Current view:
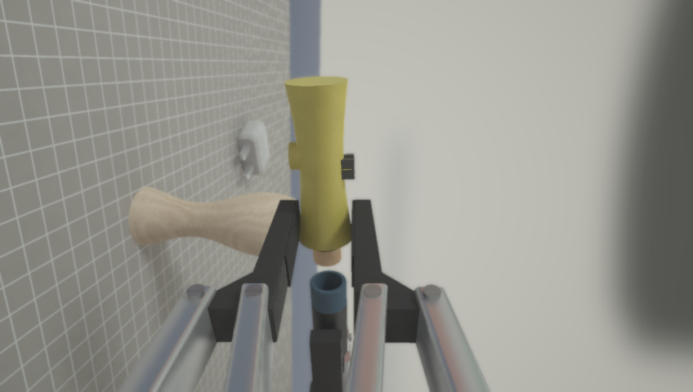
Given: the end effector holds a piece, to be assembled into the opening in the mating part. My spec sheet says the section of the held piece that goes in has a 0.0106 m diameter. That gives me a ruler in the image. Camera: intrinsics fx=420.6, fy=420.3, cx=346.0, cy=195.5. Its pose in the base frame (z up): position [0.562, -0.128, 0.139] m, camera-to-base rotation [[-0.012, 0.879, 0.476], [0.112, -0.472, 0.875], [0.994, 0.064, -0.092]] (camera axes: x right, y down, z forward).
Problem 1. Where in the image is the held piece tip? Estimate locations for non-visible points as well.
[327, 259]

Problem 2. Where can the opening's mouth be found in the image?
[328, 281]

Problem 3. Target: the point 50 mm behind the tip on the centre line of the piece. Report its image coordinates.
[319, 129]

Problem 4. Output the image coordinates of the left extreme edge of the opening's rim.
[314, 281]

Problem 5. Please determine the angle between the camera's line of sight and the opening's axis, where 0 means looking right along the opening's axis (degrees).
50.4°

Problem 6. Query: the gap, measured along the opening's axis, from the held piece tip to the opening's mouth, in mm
17 mm

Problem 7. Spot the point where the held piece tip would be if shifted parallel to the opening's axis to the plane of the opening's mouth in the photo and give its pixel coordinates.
[329, 294]

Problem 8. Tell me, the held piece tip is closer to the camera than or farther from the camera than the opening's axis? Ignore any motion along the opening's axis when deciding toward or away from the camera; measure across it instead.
closer

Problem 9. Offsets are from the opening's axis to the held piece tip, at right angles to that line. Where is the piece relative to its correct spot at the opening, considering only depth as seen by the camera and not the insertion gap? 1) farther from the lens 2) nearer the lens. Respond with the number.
2

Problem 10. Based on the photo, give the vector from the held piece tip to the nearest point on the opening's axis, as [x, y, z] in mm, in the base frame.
[0.0, 7.7, -1.5]

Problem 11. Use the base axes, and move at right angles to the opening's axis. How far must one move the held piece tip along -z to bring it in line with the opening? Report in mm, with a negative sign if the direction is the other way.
1

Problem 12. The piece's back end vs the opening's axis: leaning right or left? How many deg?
left, 1.1°

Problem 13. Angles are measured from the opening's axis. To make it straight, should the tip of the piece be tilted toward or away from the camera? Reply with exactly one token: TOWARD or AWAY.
AWAY

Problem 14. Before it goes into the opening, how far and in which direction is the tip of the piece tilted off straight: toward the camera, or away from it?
4.7° toward the camera

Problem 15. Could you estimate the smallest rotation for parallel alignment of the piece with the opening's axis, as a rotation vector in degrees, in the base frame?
[0, 2, 4]

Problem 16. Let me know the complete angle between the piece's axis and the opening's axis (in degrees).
4.8°

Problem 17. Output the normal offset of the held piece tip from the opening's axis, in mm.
8 mm
